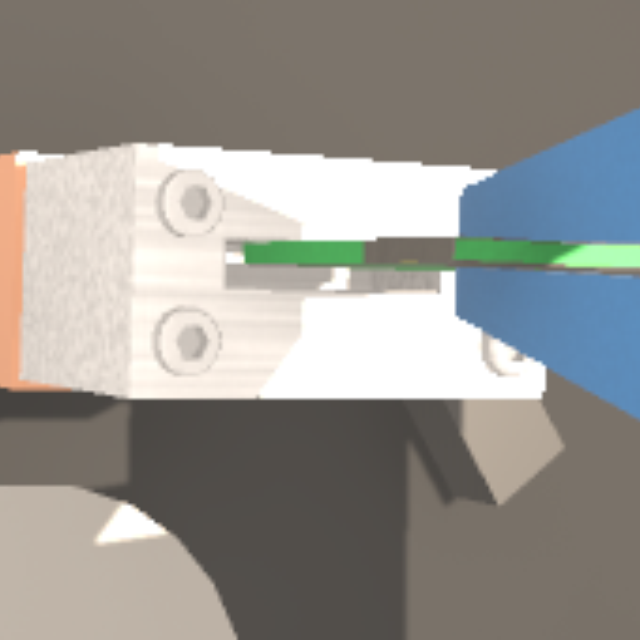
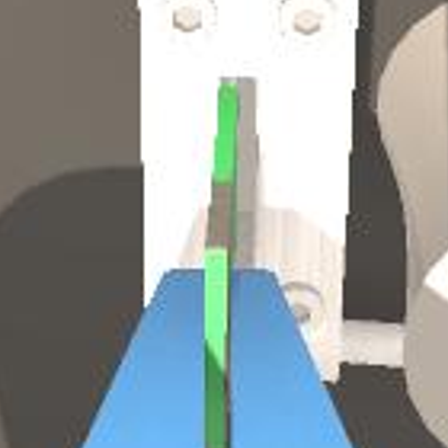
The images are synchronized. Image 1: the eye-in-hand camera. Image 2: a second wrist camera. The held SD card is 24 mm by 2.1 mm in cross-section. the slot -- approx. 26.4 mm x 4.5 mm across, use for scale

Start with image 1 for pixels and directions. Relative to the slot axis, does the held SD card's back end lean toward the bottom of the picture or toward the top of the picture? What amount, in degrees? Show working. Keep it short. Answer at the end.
Leading end at (342, 257)
30 mm back along its center line: (552, 254)
If it were straight, that would be at (552, 255)
The difference has a component of 0.8 px toward the top of the picture
At about 11.99 px/mm, that's 0.8 / 11.99 = 0.1 mm
Its back end leans asin(0.1 / 30) = 0° that way
=> 0°
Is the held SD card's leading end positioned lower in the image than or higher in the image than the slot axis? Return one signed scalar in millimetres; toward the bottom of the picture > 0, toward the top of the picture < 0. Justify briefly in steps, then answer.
Leading end at (342, 257), slot at (339, 267)
Gap along the axis ≈ 0.2 mm
Pushed straight in, it lands at (341, 257)
Its miss has a component of 9.8 px toward the top of the picture
Scale that way ≈ 9.83 px/mm
Offset = 9.8 / 9.83 = 1.0 mm
=> -1.0
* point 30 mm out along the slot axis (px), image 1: (548, 267)
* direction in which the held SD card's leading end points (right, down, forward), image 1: [-0.42, 0.03, 0.91]
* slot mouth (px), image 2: (236, 177)
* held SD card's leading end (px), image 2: (228, 175)
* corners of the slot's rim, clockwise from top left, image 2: (218, 78), (257, 79), (253, 270), (217, 268)
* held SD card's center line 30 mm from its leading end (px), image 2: (216, 341)
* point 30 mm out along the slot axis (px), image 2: (227, 343)
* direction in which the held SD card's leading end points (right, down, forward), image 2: [0.06, -0.38, 0.92]
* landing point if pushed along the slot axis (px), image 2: (228, 174)
